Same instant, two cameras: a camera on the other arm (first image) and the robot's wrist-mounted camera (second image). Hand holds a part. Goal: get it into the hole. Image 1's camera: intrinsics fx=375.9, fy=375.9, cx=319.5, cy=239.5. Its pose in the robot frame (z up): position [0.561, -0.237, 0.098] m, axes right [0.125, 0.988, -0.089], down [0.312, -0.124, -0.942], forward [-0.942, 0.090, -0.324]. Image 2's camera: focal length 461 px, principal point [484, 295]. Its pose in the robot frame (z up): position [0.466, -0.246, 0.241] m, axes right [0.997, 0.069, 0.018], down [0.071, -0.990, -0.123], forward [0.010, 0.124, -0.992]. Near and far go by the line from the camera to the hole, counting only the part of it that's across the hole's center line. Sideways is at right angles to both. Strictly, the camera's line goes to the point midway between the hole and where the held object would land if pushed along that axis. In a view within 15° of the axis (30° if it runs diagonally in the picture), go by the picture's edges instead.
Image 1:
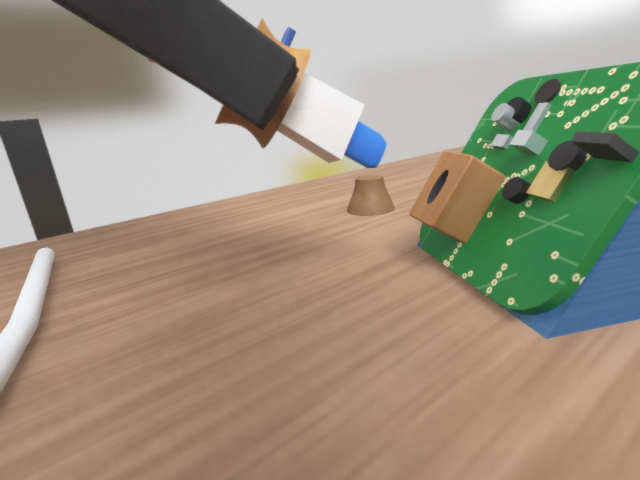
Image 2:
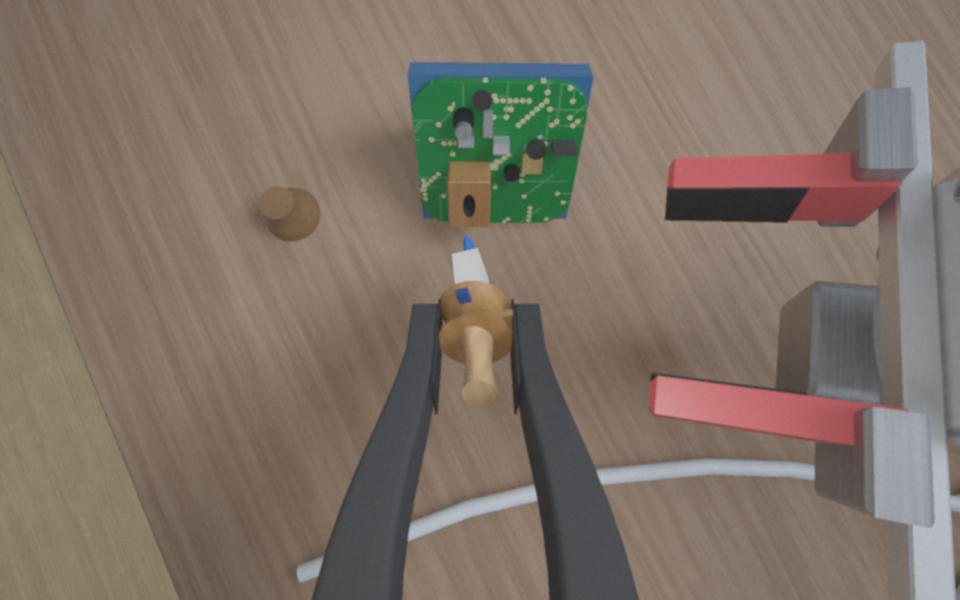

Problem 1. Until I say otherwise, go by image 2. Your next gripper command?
Swing the part's back end 4° left, pivoting on its tip. Twist it 15° clockwise, as seen from its back end. Then push it straight in.

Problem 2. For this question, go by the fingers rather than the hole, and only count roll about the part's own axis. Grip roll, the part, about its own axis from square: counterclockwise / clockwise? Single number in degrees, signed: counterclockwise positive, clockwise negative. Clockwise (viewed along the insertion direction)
15
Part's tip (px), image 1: [380, 155]
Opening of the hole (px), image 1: [437, 187]
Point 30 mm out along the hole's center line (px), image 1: [348, 136]
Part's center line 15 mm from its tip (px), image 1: [333, 127]
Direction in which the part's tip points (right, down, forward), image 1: [0.85, 0.38, 0.37]
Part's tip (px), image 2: [469, 243]
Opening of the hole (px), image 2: [469, 206]
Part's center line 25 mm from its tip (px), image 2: [473, 298]
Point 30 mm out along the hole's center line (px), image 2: [468, 264]
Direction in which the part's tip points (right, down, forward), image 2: [-0.07, -0.76, 0.65]
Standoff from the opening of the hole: 20 mm
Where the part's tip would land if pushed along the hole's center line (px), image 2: [469, 206]
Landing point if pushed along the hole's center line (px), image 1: [437, 187]
